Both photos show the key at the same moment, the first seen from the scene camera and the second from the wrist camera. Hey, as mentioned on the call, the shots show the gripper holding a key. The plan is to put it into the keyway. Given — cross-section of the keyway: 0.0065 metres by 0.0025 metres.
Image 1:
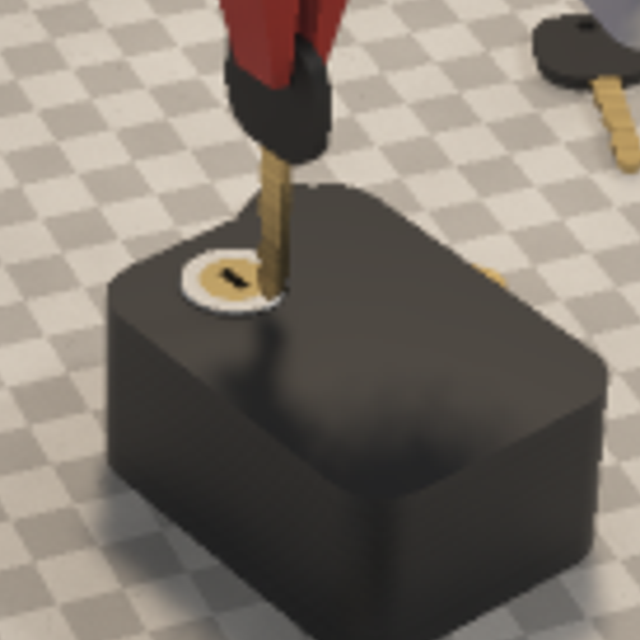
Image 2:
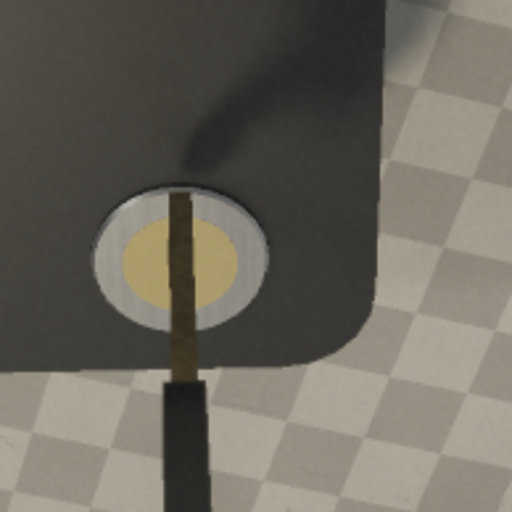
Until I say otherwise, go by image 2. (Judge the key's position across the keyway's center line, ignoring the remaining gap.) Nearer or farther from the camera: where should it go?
farther
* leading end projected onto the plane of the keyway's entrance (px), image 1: (270, 307)
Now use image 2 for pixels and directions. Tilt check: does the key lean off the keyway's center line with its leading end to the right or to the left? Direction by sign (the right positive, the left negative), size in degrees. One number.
0
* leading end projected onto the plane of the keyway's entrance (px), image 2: (179, 184)
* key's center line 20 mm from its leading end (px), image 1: (273, 200)
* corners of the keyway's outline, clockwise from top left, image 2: (167, 239), (191, 238), (192, 288), (168, 288)
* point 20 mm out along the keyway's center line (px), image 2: (183, 415)
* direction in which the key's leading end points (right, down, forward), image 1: [-0.03, 0.84, 0.54]
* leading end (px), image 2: (180, 199)
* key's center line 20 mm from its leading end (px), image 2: (183, 348)
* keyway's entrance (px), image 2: (180, 263)
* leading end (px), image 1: (270, 297)
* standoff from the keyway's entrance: 2.3 mm
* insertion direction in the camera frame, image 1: [-0.03, 0.84, 0.54]
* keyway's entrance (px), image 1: (234, 279)
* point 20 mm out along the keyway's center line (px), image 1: (236, 183)
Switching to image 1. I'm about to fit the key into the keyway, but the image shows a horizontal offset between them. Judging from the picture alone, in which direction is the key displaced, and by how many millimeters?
Right, 6.3 mm.
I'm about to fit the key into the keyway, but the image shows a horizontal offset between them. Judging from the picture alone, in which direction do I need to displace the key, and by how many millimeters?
Left, 6.3 mm.
